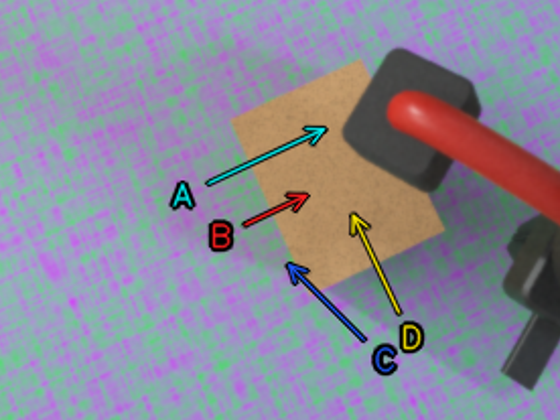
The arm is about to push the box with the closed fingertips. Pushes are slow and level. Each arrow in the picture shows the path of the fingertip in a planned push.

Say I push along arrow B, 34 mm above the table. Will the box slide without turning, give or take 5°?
Yes
